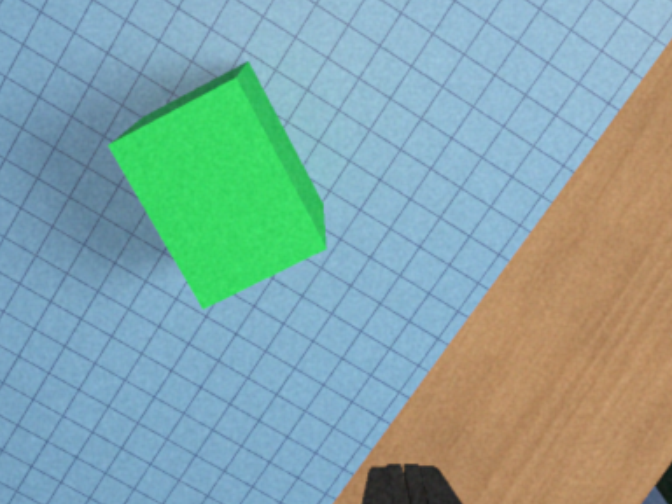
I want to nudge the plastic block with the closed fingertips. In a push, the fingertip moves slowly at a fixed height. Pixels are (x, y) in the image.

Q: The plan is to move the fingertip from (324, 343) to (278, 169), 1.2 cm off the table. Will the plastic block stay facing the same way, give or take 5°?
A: No.
